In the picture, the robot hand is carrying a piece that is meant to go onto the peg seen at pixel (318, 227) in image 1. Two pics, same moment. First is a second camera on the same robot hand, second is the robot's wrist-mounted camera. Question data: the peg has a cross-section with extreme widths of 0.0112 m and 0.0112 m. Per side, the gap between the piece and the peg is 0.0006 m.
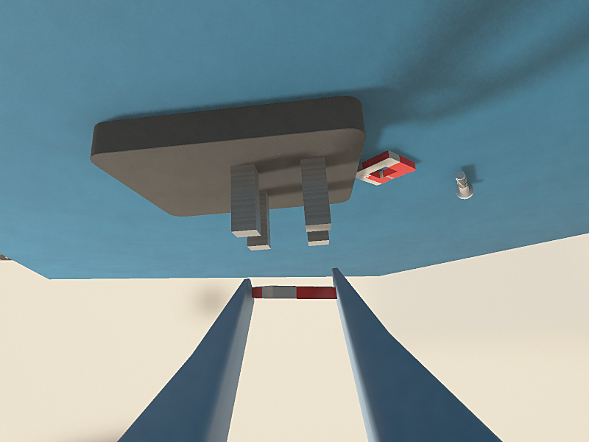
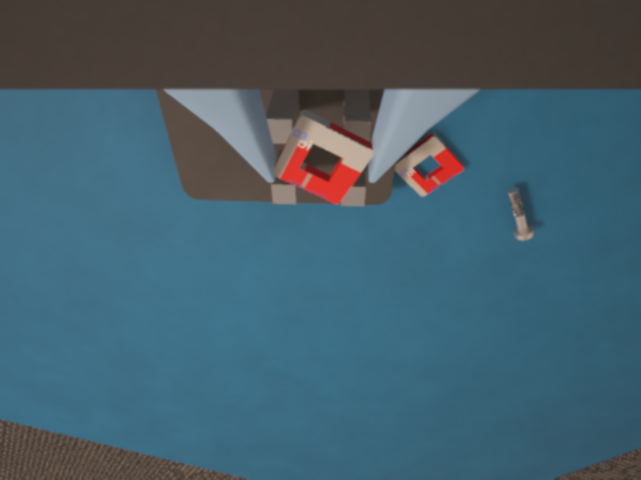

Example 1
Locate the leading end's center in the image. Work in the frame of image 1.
(292, 286)

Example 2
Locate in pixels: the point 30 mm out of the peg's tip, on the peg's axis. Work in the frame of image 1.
(324, 296)

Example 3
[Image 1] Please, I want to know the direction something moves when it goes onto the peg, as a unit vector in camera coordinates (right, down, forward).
[-0.06, -0.96, 0.28]

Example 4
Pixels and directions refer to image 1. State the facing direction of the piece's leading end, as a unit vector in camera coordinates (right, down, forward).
[0.01, -0.98, 0.22]

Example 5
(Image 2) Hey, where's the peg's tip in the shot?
(356, 133)

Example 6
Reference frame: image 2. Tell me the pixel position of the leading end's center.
(322, 156)

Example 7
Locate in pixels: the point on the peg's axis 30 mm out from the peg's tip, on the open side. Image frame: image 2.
(357, 173)

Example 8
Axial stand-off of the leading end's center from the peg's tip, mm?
26 mm

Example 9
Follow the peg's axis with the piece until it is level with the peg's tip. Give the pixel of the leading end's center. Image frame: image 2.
(325, 123)

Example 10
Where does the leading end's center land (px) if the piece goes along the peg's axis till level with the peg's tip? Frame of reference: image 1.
(288, 227)

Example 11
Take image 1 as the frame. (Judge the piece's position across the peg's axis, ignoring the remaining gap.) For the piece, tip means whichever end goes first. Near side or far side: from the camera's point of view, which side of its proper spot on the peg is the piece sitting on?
Near side

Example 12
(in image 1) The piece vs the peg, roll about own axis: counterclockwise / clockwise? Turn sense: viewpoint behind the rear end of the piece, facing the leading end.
Clockwise

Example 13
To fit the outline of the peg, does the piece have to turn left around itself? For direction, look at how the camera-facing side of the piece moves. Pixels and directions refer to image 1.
Yes

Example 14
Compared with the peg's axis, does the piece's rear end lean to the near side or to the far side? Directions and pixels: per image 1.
Far side

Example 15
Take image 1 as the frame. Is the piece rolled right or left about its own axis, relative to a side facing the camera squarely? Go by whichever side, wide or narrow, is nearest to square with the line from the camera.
Right

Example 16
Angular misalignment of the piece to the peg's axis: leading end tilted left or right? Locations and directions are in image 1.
Right

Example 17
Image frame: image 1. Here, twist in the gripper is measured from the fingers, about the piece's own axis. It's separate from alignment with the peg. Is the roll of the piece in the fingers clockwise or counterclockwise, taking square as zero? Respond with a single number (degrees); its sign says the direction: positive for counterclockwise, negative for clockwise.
-26
